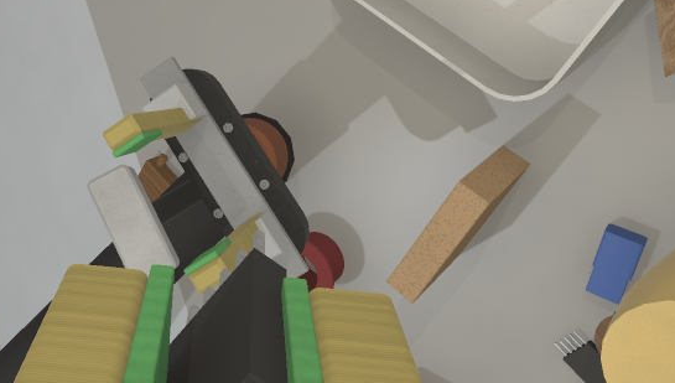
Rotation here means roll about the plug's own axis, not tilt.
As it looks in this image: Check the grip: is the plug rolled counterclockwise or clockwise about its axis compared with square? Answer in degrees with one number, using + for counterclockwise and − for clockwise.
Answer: -31
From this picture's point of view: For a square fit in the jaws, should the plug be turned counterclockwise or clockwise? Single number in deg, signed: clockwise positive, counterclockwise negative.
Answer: -31
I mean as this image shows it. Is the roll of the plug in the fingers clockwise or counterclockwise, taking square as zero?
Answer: clockwise
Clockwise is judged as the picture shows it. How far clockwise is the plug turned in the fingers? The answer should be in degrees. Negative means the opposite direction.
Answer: 31
